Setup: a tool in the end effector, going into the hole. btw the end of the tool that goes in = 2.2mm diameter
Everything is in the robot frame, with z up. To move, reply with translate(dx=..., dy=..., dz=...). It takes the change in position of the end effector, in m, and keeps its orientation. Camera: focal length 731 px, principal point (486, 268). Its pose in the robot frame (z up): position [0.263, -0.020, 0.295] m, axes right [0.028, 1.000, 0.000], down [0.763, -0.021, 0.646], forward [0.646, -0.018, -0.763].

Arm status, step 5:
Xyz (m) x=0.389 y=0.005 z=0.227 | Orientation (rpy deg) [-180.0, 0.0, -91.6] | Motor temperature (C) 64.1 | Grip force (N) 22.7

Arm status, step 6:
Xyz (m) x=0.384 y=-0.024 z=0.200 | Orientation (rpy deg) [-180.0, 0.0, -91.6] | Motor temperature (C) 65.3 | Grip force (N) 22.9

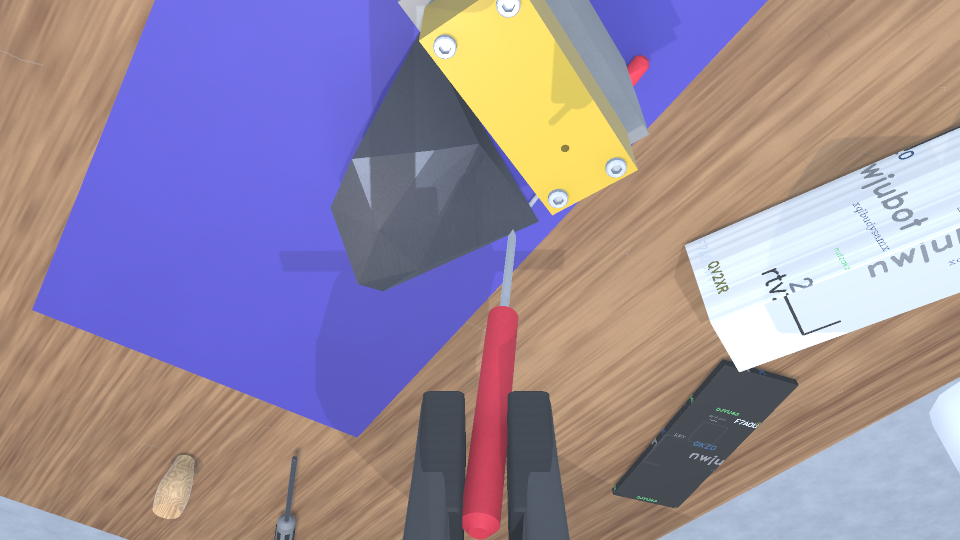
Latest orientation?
[-180.0, 0.0, -91.6]

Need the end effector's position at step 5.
x=0.389 y=0.005 z=0.227
